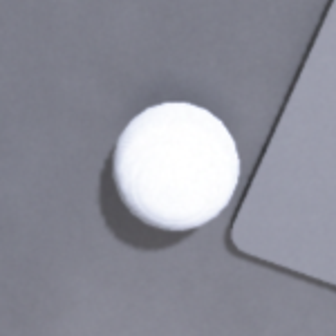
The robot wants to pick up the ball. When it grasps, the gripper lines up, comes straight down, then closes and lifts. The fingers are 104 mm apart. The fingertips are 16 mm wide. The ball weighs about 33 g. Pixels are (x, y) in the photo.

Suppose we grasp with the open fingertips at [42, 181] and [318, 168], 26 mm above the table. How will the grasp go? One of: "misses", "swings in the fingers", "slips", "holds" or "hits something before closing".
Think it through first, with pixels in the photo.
Way in: clear.
The fingers overlap it by 21 mm from their tips.
Width at the pads: 46 mm
Once gripped, the pads press on it about 10° from head-on.
Weight: about 33 g
Center of mass: [175, 167], 2 mm horizontally from the middle of where it's gripped
The pads can hold that.
Answer: holds
